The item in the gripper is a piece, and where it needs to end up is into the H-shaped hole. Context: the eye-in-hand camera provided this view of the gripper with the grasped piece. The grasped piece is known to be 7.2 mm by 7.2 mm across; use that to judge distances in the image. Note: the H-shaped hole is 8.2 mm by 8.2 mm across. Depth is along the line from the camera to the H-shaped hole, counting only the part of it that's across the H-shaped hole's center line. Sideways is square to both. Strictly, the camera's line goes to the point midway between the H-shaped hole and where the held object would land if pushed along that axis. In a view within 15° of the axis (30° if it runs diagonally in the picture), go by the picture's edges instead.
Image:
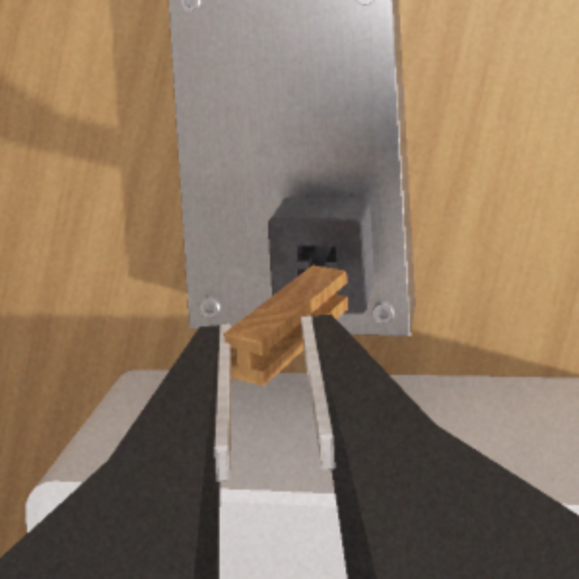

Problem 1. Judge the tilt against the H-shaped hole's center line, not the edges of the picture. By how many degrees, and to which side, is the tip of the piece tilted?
17° to the right

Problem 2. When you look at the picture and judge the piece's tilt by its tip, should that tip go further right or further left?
The tip should go further left.

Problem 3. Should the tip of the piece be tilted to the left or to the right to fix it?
The tip should be tilted to the left.

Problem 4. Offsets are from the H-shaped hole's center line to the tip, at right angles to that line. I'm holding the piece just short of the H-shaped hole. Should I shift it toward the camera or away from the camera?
I should shift it away from the camera.

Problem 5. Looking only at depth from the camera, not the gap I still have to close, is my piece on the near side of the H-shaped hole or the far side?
It's on the near side.

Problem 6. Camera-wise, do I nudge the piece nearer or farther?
farther

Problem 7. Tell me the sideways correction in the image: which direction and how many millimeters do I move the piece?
Left, 4 mm

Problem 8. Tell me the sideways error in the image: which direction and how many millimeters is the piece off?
Right, 4 mm

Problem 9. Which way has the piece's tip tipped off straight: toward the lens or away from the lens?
Toward the lens, by 8°.

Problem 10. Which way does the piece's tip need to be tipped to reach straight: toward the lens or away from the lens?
Away from the lens, by 8°.

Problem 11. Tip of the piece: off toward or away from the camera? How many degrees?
Toward, 8°
